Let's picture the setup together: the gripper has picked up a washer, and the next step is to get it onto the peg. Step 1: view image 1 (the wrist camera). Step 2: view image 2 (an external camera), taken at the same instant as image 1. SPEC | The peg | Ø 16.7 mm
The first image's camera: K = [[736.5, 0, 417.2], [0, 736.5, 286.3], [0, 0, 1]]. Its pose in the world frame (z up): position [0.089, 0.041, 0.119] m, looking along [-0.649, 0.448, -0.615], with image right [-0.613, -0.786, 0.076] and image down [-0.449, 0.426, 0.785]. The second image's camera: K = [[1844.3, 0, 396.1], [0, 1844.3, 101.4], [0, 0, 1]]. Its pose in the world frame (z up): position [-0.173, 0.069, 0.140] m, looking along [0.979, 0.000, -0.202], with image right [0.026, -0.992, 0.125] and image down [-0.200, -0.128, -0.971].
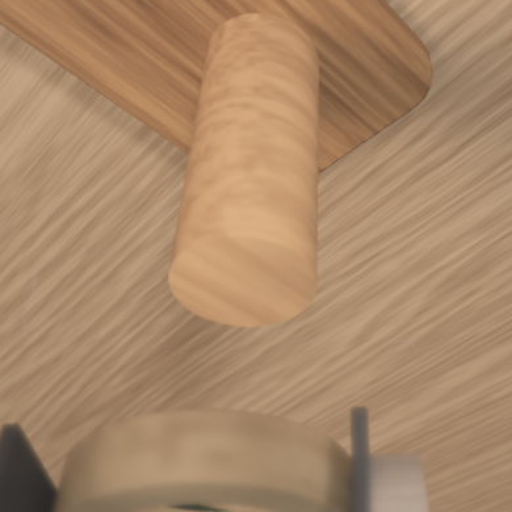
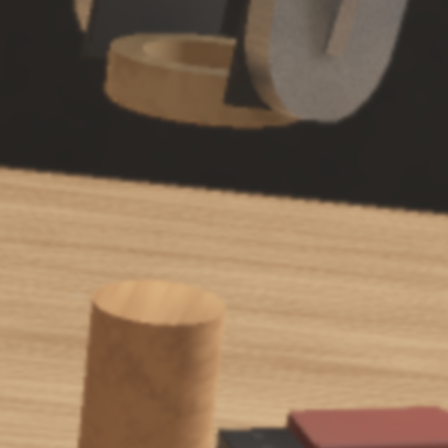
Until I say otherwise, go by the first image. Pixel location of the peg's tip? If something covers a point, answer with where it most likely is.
[244, 285]
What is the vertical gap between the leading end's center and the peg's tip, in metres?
0.0252
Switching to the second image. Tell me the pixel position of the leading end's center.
[207, 102]
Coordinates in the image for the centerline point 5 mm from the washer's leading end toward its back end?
[211, 62]
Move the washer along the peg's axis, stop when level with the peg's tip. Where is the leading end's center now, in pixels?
[186, 296]
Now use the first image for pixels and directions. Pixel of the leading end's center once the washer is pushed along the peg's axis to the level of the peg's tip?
[237, 259]
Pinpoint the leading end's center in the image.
[216, 475]
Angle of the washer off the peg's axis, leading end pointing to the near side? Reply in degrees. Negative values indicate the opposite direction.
0
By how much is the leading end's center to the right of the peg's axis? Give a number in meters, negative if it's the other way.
-0.0010
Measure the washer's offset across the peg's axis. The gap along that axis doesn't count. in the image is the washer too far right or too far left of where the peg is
too far left
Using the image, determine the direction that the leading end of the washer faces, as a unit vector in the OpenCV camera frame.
[-0.08, -0.79, 0.61]
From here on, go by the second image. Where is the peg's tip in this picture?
[159, 301]
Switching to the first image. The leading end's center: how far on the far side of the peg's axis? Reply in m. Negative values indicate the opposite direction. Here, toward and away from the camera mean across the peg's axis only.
-0.0044
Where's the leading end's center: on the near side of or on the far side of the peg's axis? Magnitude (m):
0.0044 m to the near side
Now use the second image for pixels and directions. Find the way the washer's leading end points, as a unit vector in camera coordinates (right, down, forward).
[-0.13, 0.97, 0.20]
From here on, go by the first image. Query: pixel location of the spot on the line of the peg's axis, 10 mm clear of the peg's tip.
[237, 358]
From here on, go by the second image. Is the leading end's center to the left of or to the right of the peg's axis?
Right
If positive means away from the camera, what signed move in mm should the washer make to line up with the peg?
-3.1 mm
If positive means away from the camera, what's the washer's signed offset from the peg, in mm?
+3.1 mm
